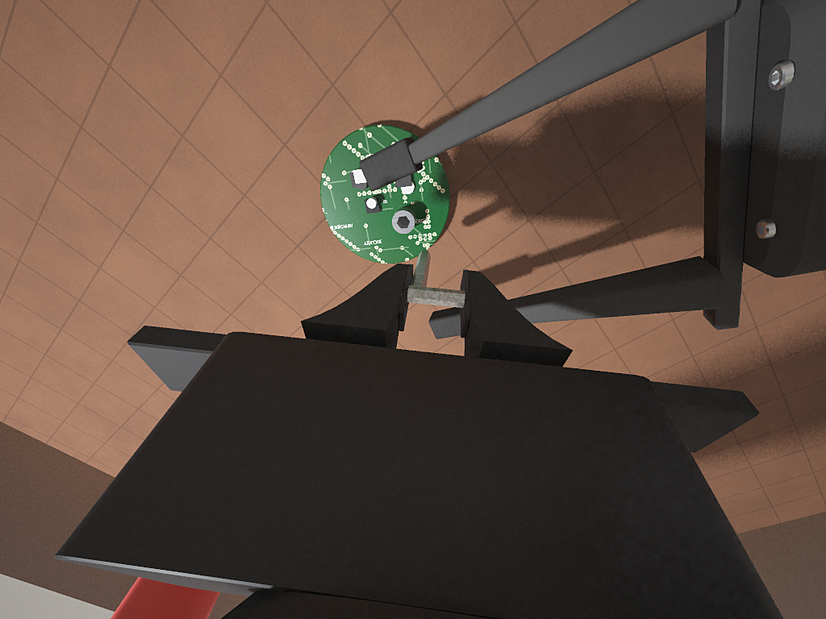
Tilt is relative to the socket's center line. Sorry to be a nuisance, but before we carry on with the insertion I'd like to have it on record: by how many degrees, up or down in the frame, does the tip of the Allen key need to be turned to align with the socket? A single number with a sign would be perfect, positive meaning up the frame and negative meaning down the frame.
+1.7°

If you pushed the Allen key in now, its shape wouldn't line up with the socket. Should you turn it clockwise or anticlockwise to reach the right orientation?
Turn it anticlockwise.

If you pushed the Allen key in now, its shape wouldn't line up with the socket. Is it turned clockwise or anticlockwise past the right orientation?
It's turned clockwise past it.

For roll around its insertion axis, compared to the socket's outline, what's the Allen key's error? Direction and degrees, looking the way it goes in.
Clockwise 11.4°

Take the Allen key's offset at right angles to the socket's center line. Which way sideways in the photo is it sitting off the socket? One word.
right

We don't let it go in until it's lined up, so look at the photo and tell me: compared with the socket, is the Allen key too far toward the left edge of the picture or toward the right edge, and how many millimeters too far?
Toward the right edge, 10.1 mm

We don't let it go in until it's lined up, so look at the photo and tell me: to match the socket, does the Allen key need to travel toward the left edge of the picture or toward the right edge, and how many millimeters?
Toward the left edge, 10.1 mm

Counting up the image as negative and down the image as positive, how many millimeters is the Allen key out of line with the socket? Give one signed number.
+11.5 mm

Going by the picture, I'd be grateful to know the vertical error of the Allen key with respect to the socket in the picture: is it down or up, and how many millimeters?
Down, 11.5 mm

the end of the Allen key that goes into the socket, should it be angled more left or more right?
left

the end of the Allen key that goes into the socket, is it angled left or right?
right
